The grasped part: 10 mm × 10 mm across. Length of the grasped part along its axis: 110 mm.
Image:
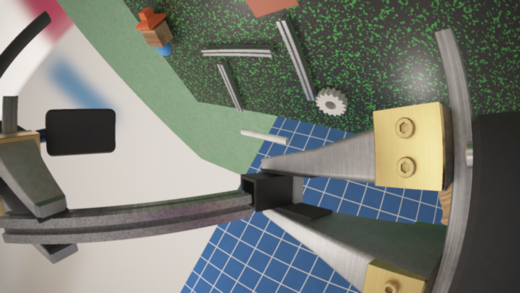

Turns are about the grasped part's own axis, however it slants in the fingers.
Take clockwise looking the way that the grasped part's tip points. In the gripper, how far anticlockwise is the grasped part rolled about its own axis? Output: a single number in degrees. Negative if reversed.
8
